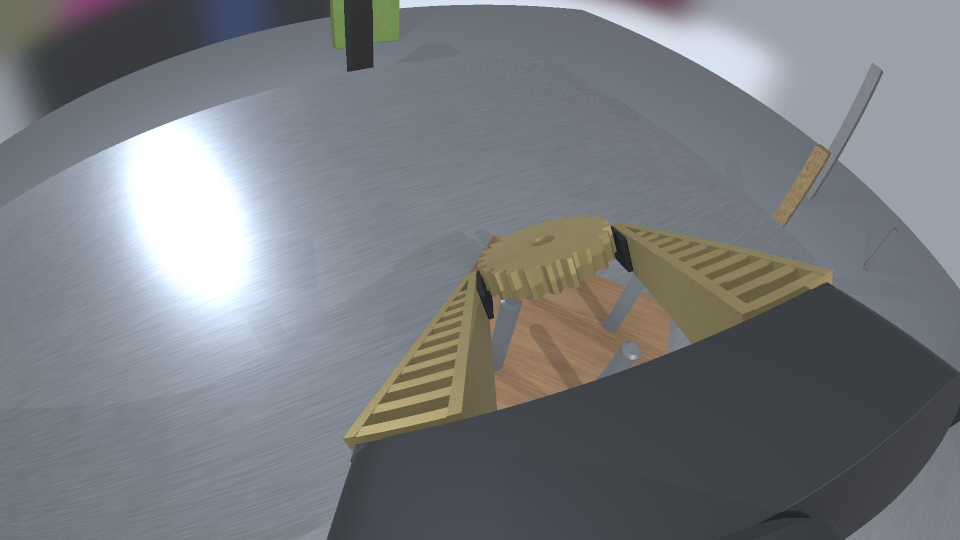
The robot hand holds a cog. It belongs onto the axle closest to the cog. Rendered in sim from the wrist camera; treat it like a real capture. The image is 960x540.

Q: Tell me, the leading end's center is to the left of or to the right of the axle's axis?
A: right

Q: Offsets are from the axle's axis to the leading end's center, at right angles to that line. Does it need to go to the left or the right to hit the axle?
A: left

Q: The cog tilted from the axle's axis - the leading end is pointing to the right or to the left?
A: right

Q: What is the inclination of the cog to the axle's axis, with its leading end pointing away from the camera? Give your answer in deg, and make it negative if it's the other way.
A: -20

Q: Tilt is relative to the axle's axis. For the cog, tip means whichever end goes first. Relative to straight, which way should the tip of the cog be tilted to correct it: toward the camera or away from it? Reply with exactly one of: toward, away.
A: away

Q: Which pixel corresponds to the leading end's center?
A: (550, 265)

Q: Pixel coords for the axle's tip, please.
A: (512, 299)

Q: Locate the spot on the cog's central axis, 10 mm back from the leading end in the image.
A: (543, 243)

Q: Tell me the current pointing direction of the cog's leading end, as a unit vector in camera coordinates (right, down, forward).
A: [0.34, 0.88, 0.33]

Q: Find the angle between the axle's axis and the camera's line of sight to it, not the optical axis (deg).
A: 39

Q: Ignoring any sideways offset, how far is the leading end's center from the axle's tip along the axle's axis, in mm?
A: 25.9 mm

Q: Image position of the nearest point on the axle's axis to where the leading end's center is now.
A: (522, 261)

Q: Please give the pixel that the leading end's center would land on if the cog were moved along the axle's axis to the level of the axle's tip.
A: (537, 303)
